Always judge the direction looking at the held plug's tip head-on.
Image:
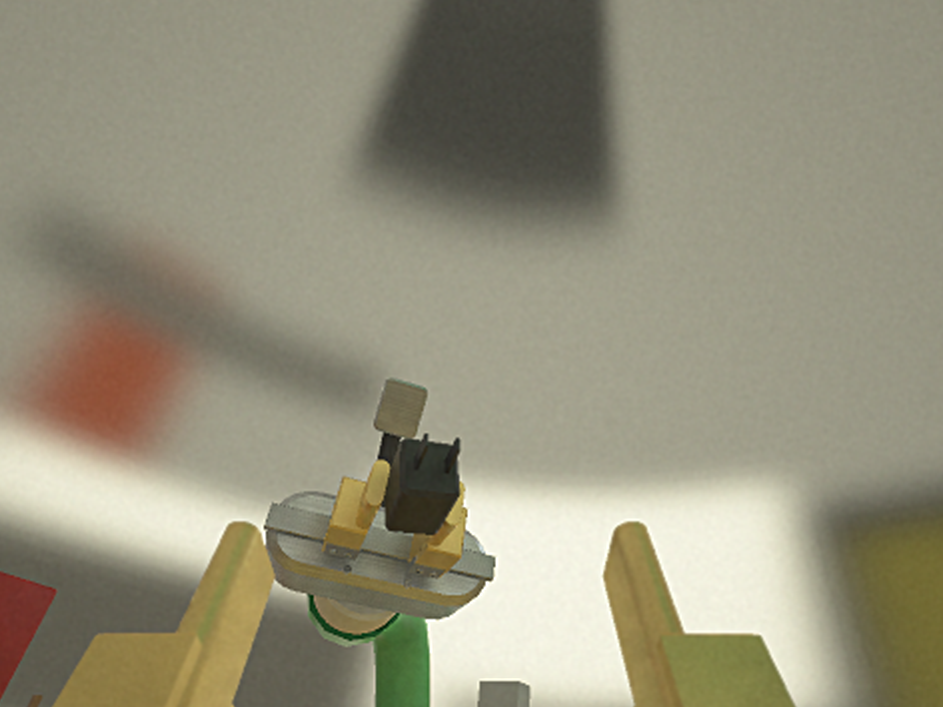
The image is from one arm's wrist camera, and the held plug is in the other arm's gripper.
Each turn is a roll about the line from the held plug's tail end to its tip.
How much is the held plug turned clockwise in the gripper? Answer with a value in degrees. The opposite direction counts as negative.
-9.0
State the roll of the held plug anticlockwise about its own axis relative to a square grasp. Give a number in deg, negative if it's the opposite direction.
9.0
